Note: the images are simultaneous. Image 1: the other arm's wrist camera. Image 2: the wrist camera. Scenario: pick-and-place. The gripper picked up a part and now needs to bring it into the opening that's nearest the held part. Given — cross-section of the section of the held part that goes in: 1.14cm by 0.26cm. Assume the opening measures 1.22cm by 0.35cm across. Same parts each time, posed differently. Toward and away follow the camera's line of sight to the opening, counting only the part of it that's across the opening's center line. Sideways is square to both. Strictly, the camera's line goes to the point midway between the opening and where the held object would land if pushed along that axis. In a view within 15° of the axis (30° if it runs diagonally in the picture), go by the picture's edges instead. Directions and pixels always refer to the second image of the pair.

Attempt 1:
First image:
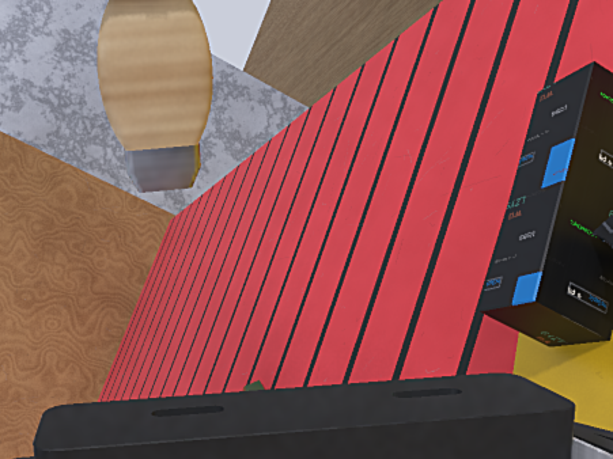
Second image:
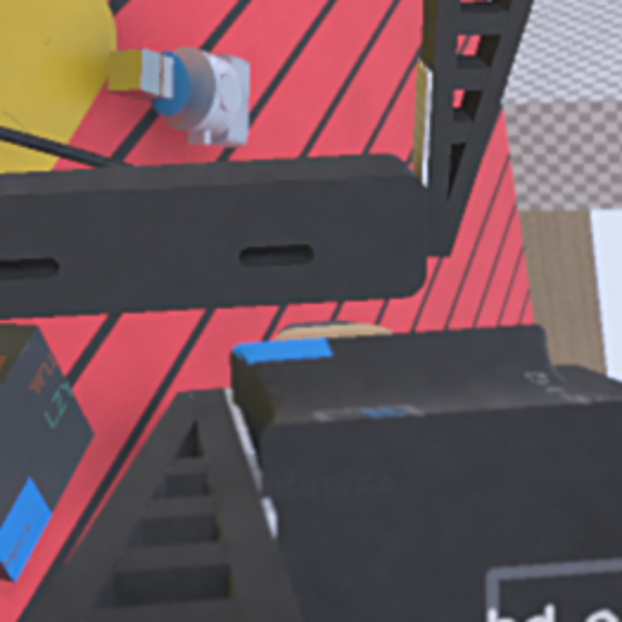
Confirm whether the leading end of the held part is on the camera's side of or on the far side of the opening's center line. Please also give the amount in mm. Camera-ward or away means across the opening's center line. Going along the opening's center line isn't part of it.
Camera's side, 0.7 mm

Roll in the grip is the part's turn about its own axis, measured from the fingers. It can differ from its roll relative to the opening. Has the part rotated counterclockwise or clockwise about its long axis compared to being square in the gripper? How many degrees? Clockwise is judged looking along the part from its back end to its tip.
0 degrees
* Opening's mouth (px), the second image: (276, 255)
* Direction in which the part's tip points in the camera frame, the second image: [-0.05, -0.15, 0.99]
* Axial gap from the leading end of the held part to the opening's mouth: 36.3 mm

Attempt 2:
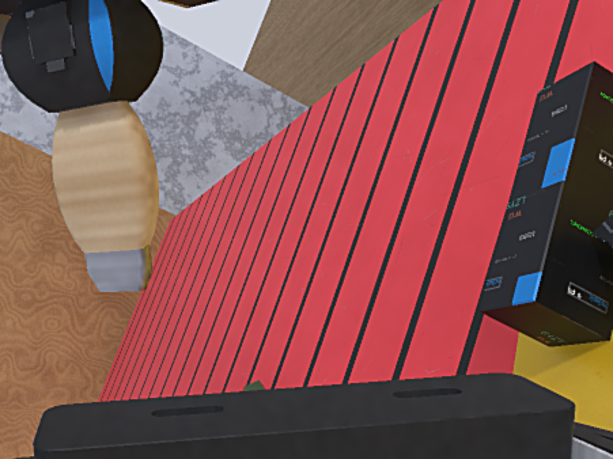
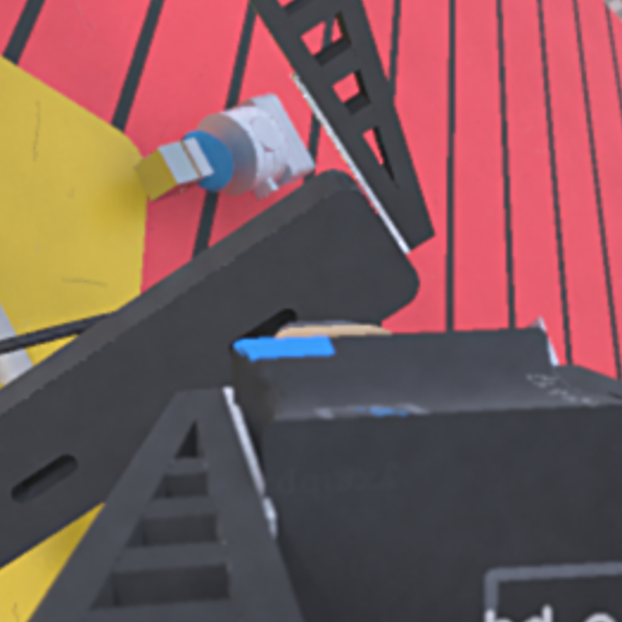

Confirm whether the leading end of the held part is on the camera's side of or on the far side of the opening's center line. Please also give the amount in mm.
Camera's side, 6.5 mm

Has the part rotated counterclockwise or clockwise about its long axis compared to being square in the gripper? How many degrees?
Clockwise, 1 degree
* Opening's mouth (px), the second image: (263, 335)
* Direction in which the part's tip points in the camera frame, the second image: [-0.05, -0.15, 0.99]
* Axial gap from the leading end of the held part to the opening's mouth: 21.5 mm

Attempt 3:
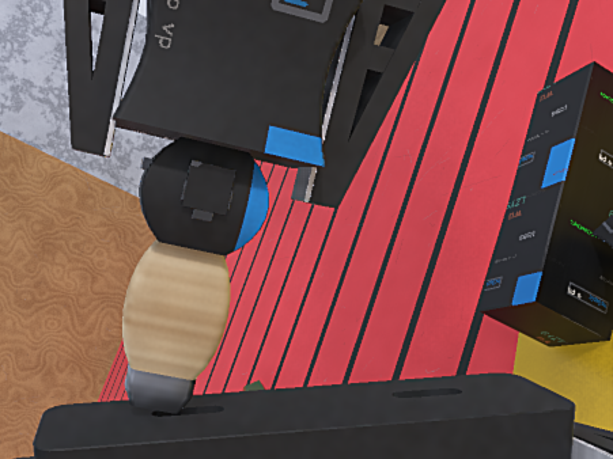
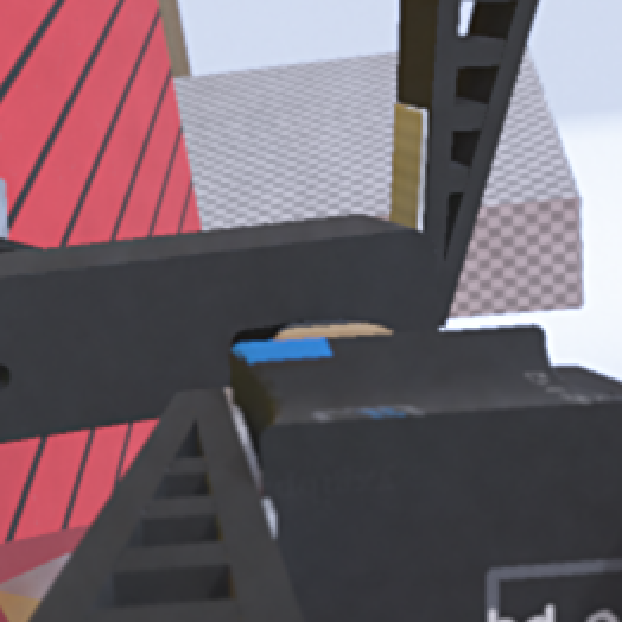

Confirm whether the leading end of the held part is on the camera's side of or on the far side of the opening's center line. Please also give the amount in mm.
Far side, 4.1 mm

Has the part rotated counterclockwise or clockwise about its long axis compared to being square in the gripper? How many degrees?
0 degrees
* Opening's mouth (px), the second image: (274, 338)
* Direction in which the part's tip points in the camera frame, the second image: [-0.05, -0.15, 0.99]
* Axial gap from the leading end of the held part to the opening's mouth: 1.2 mm

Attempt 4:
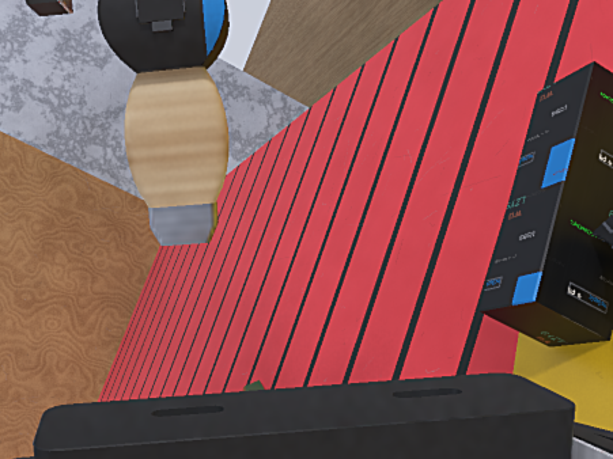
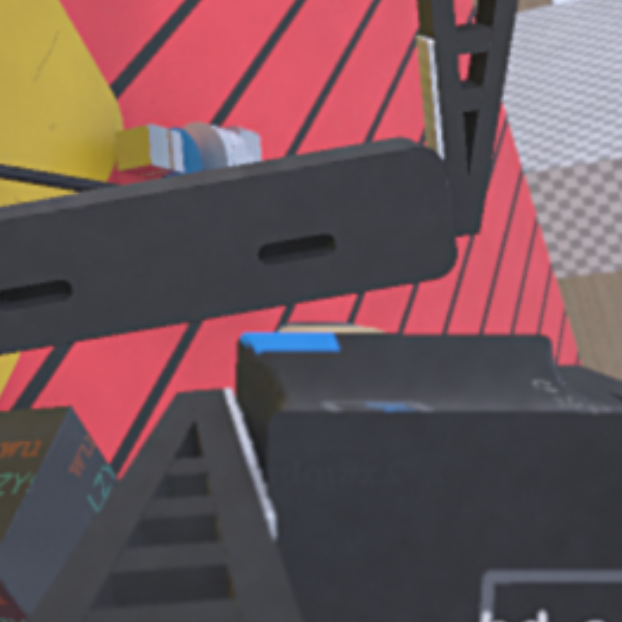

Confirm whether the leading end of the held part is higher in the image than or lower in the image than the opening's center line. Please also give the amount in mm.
Lower, 5.4 mm

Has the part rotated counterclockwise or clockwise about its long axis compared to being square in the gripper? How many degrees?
Clockwise, 4 degrees
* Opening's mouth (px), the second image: (297, 249)
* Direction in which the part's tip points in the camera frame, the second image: [-0.05, -0.15, 0.99]
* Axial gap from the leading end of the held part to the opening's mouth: 27.3 mm
